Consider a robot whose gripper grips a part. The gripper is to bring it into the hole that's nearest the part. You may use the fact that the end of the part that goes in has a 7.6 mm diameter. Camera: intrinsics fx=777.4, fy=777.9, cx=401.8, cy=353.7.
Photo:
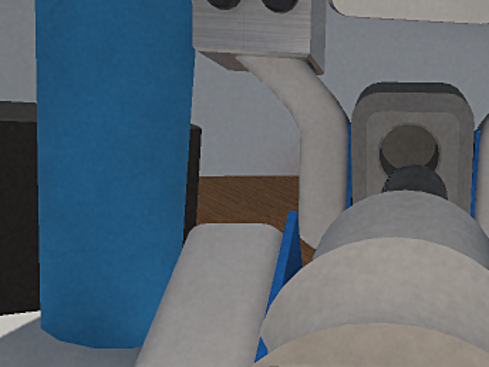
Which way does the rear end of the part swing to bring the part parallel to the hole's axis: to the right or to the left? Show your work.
Tip at (414, 197)
30 mm back along its center line: (404, 287)
If it were straight, that would be at (420, 287)
The difference has a component of 16.2 px to the left
At about 12.47 px/mm, that's 16.2 / 12.47 = 1.3 mm
Its rear end leans asin(1.3 / 30) = 2° that way, so its tip points to the right
Answer: Right

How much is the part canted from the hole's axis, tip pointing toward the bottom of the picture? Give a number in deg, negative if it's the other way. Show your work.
Tip at (414, 197)
30 mm back along its center line: (404, 287)
If it were straight, that would be at (420, 287)
The difference has a component of 0.0 px toward the bottom of the picture
At about 11.75 px/mm, that's 0.0 / 11.75 = 0.0 mm
Its rear end leans asin(0.0 / 30) = 0° that way
Answer: 0

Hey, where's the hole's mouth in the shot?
(409, 155)

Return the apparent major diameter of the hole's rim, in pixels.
61 px

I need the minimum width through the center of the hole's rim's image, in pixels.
59 px

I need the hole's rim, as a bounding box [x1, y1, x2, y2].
[379, 125, 438, 185]

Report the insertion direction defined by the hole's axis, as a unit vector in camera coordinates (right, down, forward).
[0.00, -0.43, 0.91]

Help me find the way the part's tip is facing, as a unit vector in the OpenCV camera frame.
[0.04, -0.42, 0.90]

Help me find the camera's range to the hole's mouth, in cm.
11.6 cm

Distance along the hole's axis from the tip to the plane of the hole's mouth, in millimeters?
Hard to tell from nearly end-on: about 20 to 33 mm. A side view would settle it.

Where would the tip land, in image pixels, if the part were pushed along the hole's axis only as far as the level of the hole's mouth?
(411, 154)
